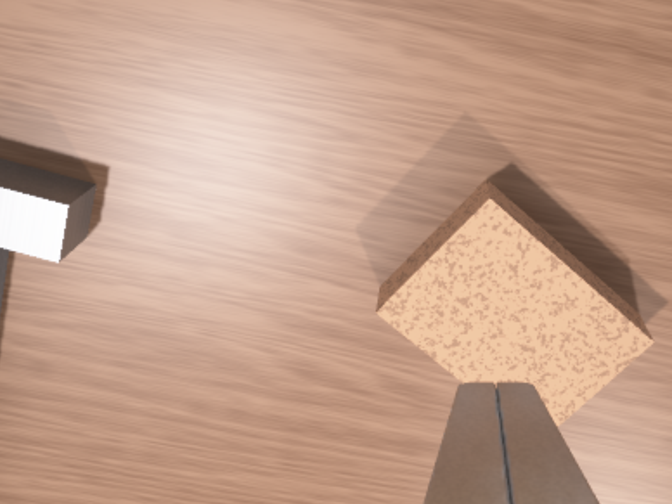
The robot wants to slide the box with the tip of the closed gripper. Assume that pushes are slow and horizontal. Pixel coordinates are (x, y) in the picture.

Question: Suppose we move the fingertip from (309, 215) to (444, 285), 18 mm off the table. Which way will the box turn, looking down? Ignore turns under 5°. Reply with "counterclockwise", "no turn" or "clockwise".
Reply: no turn
